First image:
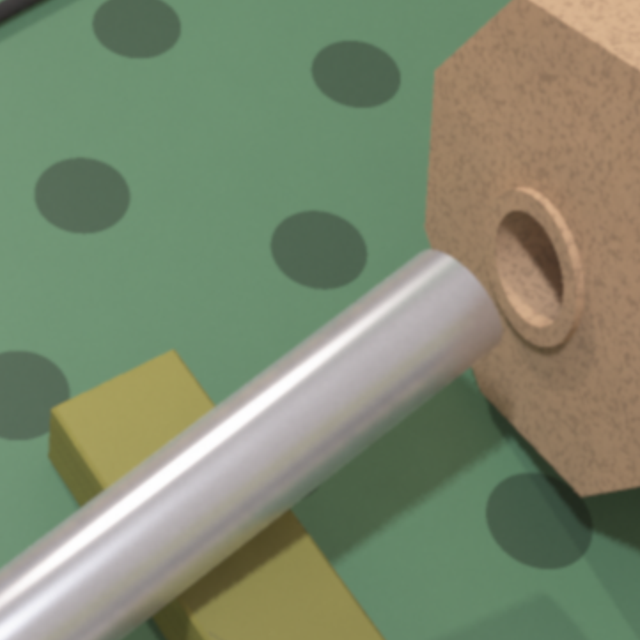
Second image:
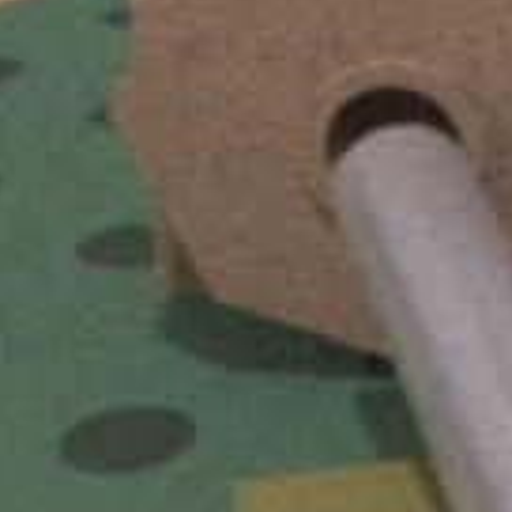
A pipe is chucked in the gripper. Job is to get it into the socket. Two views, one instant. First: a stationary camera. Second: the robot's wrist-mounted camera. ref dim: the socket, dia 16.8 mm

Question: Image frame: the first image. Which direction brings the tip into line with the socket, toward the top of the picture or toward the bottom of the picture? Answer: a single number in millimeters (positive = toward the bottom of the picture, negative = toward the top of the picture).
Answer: -1.4

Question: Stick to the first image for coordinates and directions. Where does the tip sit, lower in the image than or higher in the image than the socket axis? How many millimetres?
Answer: Lower, 1.4 mm

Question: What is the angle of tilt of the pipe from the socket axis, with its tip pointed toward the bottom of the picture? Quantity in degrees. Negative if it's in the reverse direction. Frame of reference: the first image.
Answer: -20

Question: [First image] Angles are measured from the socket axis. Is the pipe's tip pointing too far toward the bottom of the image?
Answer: No

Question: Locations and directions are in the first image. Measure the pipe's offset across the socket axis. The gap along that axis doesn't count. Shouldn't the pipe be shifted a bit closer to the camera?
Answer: No

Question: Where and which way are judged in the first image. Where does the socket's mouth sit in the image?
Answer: [528, 268]

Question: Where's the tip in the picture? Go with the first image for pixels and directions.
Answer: [458, 299]

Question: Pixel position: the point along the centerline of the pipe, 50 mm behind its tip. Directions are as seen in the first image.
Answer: [173, 517]

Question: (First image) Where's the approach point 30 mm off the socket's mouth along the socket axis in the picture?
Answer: [333, 325]

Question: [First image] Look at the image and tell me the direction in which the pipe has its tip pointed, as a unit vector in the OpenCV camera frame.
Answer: [0.79, -0.58, 0.20]

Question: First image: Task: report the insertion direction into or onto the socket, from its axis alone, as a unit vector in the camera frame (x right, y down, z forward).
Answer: [0.94, -0.27, 0.22]

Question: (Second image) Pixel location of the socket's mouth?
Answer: [393, 149]

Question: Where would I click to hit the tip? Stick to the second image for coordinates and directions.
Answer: [399, 186]

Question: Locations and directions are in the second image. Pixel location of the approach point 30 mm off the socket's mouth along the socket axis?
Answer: [372, 253]

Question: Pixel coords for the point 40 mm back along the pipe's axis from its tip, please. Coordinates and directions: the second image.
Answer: [495, 391]

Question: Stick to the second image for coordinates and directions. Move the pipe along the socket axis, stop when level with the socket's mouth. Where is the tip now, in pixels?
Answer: [406, 148]

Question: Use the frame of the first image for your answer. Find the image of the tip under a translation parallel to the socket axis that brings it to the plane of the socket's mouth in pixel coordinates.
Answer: [534, 277]
